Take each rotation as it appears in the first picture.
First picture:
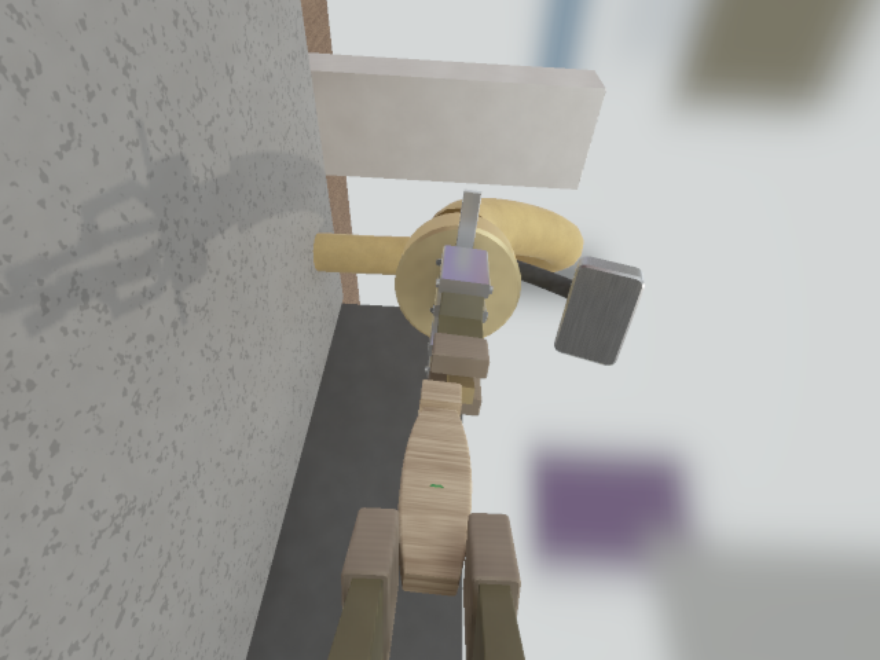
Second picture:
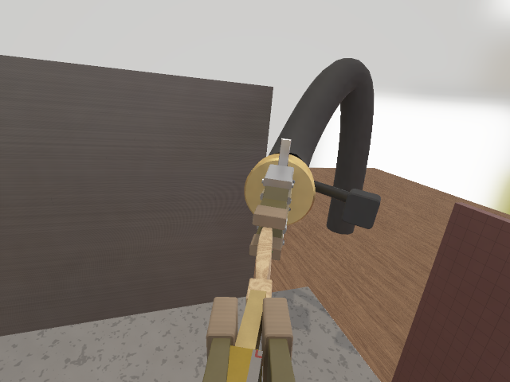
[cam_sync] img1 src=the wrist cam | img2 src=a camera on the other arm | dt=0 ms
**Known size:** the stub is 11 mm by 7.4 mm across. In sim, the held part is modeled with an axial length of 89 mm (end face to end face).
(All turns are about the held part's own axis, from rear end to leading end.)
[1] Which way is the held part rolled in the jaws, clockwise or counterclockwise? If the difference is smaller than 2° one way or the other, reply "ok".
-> clockwise
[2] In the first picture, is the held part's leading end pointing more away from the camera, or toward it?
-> away
